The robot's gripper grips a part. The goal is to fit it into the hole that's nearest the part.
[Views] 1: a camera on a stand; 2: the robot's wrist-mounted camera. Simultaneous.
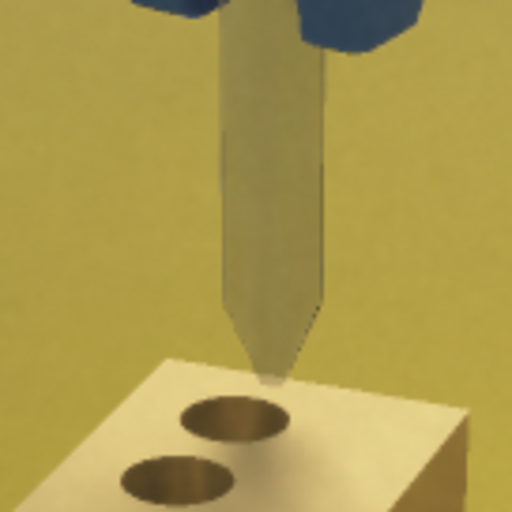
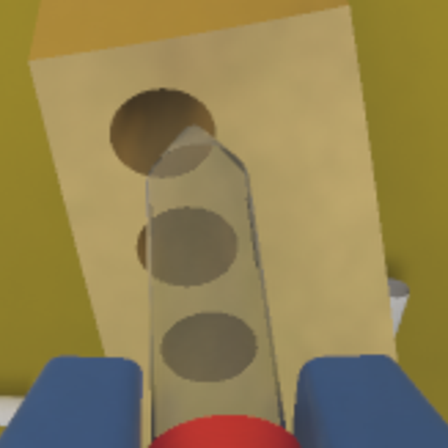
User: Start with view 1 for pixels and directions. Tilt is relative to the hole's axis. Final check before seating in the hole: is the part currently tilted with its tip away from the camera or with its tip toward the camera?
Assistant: It is tilted with its tip 3° away from the camera.
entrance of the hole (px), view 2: [162, 134]
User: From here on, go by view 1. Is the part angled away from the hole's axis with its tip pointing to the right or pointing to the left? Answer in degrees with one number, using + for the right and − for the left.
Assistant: 0
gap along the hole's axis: 3.9 mm
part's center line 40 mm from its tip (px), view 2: [218, 430]
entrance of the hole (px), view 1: [234, 419]
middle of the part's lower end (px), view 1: [272, 381]
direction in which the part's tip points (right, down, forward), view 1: [-0.01, 0.79, 0.61]
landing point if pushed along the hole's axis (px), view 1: [272, 418]
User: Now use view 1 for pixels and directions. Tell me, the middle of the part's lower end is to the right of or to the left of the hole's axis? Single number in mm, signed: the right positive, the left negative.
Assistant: 3.6
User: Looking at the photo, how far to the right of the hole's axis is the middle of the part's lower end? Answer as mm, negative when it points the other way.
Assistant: 3.6
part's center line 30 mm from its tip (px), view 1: [272, 86]
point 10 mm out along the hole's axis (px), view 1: [234, 323]
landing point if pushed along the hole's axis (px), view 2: [192, 116]
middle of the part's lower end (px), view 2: [193, 135]
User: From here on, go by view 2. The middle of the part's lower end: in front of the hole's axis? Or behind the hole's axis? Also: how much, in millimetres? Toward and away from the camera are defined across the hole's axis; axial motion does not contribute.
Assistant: in front, 2.0 mm
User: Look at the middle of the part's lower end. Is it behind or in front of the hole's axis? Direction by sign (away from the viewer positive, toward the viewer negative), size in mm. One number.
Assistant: -2.0
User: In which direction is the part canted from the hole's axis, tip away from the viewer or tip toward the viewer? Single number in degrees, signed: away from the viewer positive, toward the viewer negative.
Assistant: -3
